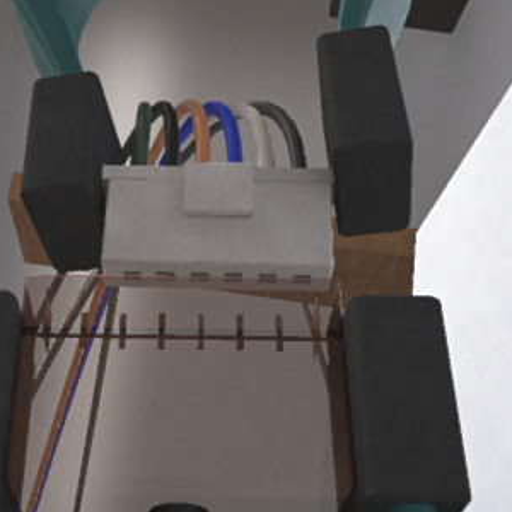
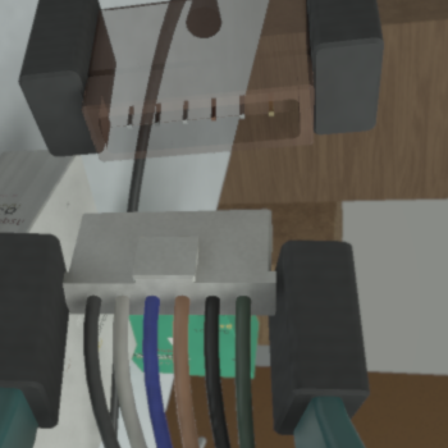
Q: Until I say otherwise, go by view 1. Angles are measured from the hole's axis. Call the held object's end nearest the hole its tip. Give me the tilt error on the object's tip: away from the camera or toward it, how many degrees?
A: Away from the camera, 5°

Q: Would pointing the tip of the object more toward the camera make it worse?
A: No

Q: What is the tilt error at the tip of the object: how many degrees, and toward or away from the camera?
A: 5° away from the camera

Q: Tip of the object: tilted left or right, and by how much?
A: Left by 2°

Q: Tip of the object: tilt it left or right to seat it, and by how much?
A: Right by 2°

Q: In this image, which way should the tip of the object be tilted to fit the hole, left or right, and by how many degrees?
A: Right, 2 degrees

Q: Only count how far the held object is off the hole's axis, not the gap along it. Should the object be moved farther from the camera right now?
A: No

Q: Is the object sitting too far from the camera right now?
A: Yes

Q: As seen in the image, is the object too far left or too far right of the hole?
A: Too far right

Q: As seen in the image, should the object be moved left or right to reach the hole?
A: Left
